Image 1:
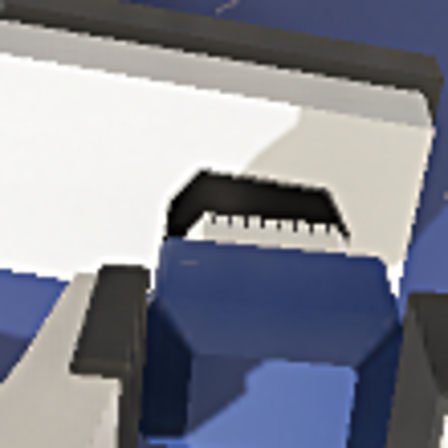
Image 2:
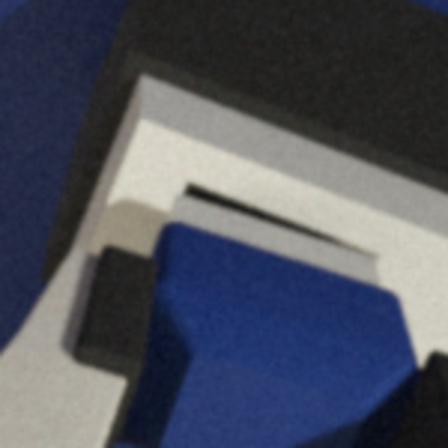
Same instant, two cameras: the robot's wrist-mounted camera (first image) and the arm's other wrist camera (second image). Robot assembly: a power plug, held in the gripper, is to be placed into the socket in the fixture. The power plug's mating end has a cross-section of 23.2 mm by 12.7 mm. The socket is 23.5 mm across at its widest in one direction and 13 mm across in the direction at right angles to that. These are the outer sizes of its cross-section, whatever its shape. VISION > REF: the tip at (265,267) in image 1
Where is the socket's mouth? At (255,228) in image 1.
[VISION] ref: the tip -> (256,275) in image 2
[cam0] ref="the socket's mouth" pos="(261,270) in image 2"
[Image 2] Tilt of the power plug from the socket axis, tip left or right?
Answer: Right
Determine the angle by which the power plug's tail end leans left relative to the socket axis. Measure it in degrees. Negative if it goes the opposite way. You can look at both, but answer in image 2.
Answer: +3
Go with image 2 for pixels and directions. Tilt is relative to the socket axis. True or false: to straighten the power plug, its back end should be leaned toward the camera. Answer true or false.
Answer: false
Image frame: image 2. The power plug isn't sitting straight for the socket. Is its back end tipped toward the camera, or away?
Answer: Toward
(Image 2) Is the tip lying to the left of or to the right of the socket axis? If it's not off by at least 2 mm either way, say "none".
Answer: none
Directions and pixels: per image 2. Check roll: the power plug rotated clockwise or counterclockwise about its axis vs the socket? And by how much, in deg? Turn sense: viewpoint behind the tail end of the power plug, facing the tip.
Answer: Counterclockwise, 4°
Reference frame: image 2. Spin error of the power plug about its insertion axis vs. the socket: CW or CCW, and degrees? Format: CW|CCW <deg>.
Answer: CCW 4
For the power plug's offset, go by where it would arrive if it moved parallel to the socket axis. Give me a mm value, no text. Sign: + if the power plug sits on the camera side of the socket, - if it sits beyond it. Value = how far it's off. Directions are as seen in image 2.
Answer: 2.8
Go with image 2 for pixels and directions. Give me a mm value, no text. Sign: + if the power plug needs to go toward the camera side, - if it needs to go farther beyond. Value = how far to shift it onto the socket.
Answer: -2.8
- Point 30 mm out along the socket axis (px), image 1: (240,313)
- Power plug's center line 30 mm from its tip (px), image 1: (268,367)
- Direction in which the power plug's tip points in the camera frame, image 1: [0.03, -0.39, 0.92]
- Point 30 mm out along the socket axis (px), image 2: (282,379)
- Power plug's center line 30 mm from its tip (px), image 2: (260,386)
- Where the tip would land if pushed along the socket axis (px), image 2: (251,249)
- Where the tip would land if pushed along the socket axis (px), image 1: (268,245)
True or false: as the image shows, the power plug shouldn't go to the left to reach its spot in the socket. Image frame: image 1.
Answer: False
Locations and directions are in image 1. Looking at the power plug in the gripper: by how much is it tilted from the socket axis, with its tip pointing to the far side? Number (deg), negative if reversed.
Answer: 0
